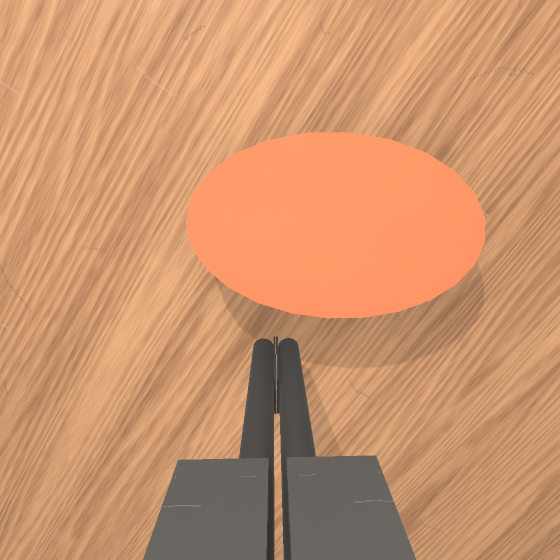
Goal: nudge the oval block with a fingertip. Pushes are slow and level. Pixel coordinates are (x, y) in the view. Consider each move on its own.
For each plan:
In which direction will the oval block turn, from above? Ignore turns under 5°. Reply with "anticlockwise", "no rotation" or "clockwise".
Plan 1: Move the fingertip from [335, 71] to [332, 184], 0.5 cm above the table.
no rotation
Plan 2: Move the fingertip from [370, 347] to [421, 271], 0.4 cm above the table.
anticlockwise
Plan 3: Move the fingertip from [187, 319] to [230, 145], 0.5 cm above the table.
clockwise
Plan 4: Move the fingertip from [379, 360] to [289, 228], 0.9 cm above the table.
clockwise
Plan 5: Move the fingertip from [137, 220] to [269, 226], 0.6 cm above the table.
no rotation
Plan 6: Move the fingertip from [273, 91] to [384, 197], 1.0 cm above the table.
clockwise
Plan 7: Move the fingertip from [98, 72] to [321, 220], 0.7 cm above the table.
no rotation
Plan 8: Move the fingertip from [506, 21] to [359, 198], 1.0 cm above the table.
no rotation
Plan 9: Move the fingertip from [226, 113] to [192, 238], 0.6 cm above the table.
anticlockwise
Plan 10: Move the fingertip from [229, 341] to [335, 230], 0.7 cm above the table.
no rotation
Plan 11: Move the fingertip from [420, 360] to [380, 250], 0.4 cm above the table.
anticlockwise
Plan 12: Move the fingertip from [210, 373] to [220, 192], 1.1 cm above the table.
clockwise
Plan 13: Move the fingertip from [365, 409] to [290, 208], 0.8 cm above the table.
clockwise
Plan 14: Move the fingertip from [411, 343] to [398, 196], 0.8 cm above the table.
anticlockwise
